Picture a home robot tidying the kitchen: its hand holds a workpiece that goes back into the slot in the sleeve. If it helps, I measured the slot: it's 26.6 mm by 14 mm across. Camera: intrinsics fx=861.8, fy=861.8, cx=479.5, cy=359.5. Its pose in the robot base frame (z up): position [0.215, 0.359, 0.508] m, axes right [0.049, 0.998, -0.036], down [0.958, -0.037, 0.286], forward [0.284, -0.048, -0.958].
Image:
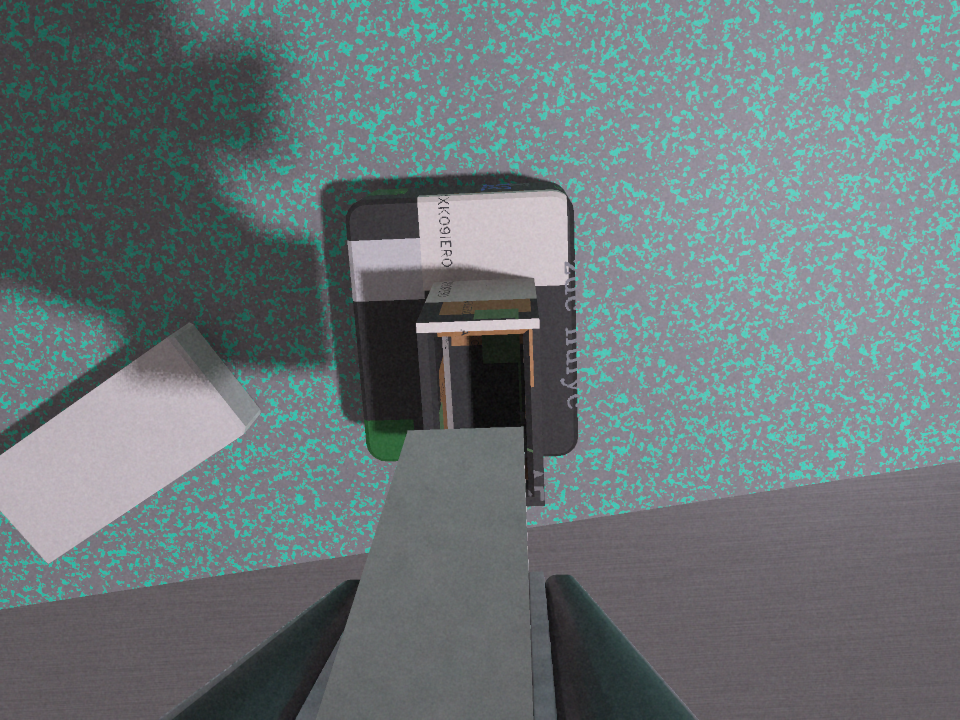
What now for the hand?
Move the workpiece 1 mm away from the camera. Then guide it straight in.
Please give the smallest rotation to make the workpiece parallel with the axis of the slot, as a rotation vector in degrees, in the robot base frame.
[0, 0, 0]
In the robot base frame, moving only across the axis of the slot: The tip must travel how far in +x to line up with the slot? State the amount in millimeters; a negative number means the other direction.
1
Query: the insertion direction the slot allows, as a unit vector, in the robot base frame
[0.00, 0.00, -1.00]
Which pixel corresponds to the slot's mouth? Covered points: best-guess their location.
[482, 417]
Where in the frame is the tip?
[471, 527]
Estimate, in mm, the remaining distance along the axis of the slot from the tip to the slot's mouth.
38 mm
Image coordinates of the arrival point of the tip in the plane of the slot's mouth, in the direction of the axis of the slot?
[482, 414]
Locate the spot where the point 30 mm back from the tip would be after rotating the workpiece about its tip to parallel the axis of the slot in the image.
[455, 697]
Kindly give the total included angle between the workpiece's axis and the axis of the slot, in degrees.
0°
